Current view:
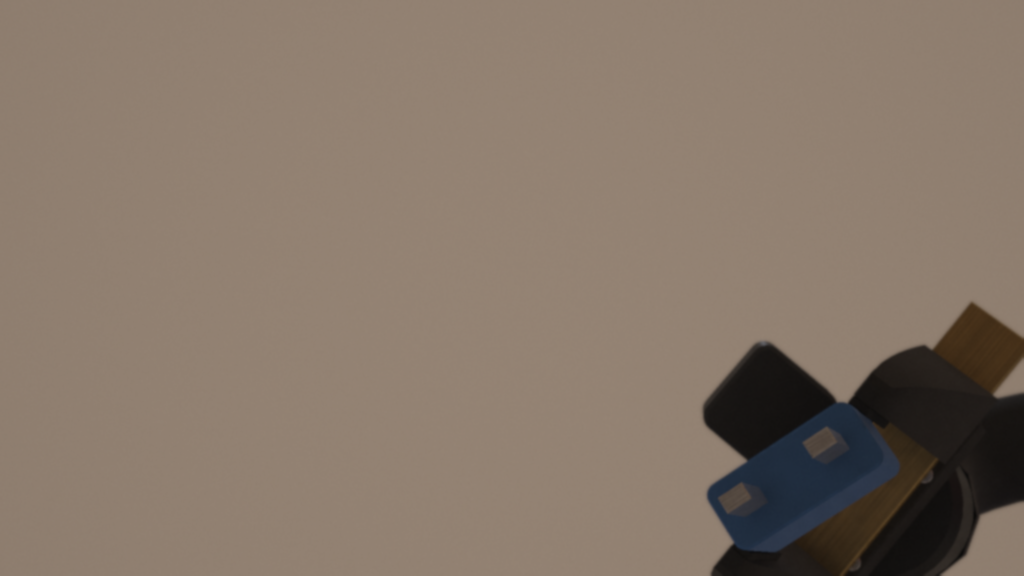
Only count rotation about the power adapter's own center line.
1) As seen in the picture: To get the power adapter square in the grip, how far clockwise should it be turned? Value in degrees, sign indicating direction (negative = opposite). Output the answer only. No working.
-18
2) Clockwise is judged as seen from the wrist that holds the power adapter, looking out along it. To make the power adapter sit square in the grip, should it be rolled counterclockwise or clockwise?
Clockwise
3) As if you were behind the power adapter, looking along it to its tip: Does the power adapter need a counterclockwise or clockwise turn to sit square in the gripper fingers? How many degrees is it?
Clockwise, 18 degrees
